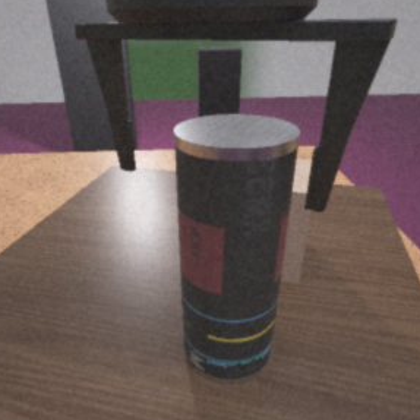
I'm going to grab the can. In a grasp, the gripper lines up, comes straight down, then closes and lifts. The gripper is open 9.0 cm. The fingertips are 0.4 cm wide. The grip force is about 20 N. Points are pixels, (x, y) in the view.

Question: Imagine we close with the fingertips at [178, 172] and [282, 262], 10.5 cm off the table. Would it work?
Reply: No.
